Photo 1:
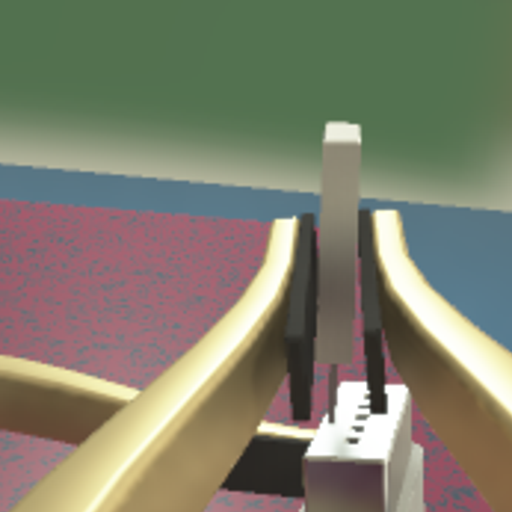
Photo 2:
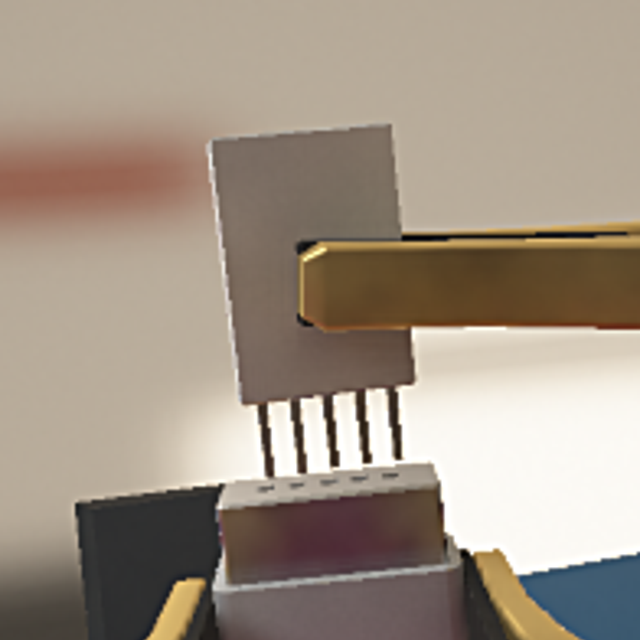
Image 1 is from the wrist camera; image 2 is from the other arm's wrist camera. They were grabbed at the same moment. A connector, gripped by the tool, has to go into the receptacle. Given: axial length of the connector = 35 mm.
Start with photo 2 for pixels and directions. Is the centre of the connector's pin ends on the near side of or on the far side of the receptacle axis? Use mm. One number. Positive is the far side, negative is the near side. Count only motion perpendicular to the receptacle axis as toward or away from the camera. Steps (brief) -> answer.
Photo 2: leading end at (335, 468), receptacle at (328, 482)
Photo 1: leading end at (332, 400), receptacle at (361, 417)
Let g be the gap along the axis, d the offset away from photo 2's camera, and s the offset to the right in photo 2
s ≈ 0.9 mm
In photo 2 it looks 1.4 mm out along the axis: 0.97 g + 0.26 d = 1.4
In photo 1 it looks -3.7 mm across the axis (right is positive): 0.99 d - 0.15 s = -3.7
Solving: g = 2.4 mm, d = -3.6 mm
Final answer: -3.6
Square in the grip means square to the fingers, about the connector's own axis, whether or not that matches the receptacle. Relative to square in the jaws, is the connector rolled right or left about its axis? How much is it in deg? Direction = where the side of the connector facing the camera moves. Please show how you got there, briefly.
Across its leading end, its midline runs from (265, 478) to (403, 458)
Square in the fingers, that would run from (265, 477) to (403, 458)
So it's rolled about 0°
Final answer: 0 degrees
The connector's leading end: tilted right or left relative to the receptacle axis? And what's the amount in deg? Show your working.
Leading end at (335, 468)
30 mm back along its center line: (303, 183)
If it were straight, that would be at (304, 182)
The difference has a component of 0.4 px left
At about 9.79 px/mm, that's 0.4 / 9.79 = 0.0 mm
Its tail end leans asin(0.0 / 30) = 0° that way
Final answer: 0 degrees
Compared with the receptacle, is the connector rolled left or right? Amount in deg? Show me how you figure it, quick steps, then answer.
Across its leading end, its midline runs from (265, 478) to (403, 458)
Matched to the receptacle, that would run from (265, 475) to (405, 460)
So it's rolled about 10° right
Final answer: 10 degrees right
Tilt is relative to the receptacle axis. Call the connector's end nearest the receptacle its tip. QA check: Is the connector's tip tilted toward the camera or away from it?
The tip is tilted 3° toward the camera.
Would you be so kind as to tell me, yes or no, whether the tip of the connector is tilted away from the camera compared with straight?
No
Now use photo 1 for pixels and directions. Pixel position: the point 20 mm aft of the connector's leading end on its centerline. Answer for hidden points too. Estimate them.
(338, 248)
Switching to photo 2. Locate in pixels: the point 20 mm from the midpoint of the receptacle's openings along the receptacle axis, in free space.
(308, 302)
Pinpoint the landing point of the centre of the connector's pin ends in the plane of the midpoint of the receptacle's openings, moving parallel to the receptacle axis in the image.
(337, 489)
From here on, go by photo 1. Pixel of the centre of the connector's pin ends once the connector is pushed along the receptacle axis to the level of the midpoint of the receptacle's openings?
(332, 418)
